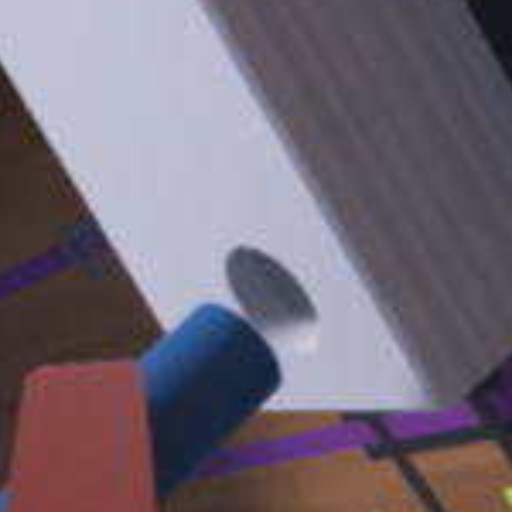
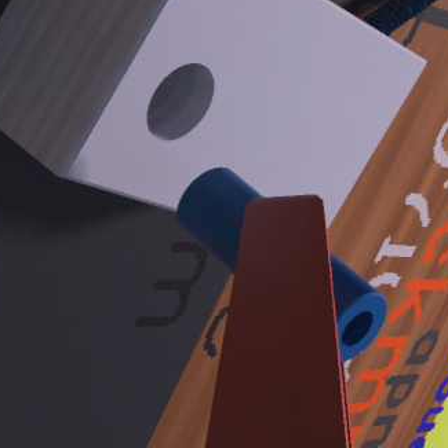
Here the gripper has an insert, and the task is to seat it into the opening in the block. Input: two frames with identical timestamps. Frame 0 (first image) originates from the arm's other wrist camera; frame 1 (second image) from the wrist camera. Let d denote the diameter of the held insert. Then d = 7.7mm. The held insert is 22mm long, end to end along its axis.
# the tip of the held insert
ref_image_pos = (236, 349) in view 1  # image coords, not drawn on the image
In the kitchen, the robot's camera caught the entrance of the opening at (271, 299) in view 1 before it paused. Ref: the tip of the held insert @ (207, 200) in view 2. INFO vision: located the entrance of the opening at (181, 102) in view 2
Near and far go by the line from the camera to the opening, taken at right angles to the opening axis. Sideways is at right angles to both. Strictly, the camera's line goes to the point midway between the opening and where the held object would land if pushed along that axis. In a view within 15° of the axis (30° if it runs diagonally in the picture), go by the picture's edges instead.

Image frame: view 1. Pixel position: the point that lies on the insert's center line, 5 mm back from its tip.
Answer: (187, 396)
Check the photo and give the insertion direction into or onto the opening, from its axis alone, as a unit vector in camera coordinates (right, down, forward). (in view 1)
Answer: [0.71, -0.55, 0.45]
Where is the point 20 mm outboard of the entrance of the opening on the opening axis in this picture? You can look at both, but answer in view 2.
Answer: (317, 197)
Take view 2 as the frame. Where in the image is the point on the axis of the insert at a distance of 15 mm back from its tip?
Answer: (304, 283)
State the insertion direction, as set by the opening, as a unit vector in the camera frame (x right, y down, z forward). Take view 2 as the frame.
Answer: [-0.69, -0.45, 0.57]
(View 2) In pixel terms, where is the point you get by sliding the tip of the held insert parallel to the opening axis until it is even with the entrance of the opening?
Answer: (155, 161)
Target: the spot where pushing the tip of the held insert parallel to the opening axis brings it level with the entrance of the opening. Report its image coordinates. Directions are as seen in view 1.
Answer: (319, 278)
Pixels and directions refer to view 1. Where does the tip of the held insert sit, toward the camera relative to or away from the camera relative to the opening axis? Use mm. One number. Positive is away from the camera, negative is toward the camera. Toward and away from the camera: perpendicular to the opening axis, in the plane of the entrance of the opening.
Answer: -6.8
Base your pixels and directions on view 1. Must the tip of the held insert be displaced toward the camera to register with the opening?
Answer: no
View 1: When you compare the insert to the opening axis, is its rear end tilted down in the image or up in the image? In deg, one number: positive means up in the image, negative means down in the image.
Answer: -3.4
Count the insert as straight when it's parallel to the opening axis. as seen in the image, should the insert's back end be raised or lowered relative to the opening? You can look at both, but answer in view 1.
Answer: it should be raised.
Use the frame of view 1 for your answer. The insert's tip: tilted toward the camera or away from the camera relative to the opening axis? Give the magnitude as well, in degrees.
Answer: away, 1.5 degrees
